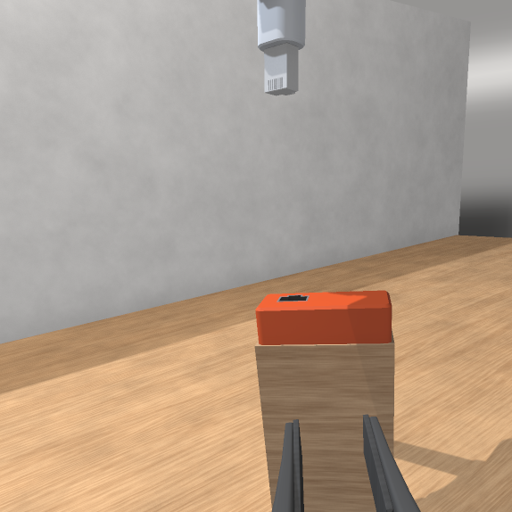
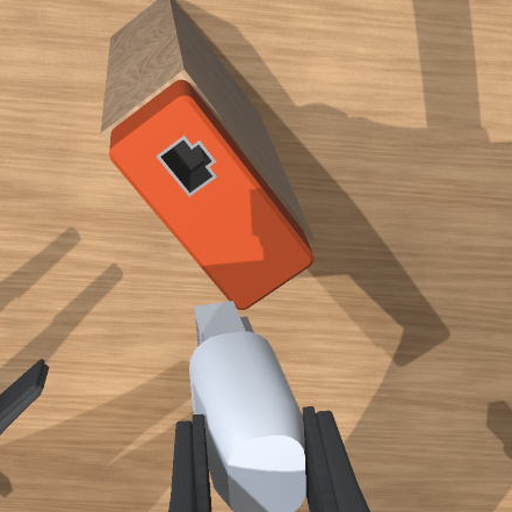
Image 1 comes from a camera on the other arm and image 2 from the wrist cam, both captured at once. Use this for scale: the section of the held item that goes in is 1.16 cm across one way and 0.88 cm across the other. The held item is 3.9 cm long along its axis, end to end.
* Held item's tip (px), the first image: (281, 92)
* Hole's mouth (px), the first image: (293, 298)
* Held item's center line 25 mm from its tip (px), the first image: (281, 16)
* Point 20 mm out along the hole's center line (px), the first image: (290, 254)
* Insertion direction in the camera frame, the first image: [0.07, 0.94, 0.35]
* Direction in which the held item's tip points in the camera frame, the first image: [-0.01, 0.96, 0.29]
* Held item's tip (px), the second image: (215, 332)
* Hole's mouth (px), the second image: (186, 166)
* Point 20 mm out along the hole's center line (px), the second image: (191, 195)
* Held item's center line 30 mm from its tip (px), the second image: (252, 438)
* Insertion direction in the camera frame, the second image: [-0.03, -0.42, 0.91]
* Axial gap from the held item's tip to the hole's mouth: 82.6 mm
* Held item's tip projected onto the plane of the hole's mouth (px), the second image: (189, 169)
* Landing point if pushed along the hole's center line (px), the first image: (295, 298)

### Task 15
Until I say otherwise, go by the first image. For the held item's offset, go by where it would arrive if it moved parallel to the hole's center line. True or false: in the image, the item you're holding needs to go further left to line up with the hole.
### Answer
True

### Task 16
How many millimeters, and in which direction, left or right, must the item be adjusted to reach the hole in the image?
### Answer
1.0 mm, left

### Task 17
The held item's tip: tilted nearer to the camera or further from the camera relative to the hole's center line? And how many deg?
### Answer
Nearer, 3°

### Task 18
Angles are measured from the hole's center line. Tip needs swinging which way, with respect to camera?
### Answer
Away from the camera.

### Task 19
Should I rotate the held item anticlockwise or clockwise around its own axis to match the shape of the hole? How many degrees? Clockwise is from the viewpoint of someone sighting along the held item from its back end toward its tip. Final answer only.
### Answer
Anticlockwise, 32°

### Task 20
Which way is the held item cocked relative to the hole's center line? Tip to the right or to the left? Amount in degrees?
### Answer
Left, 4°

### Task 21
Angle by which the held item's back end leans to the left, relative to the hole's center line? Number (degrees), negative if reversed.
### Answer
-4

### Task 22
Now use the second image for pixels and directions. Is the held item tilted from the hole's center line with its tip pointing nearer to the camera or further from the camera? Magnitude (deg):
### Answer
Nearer, 2°

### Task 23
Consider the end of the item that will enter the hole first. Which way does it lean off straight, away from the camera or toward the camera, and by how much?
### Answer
Toward the camera, 2°
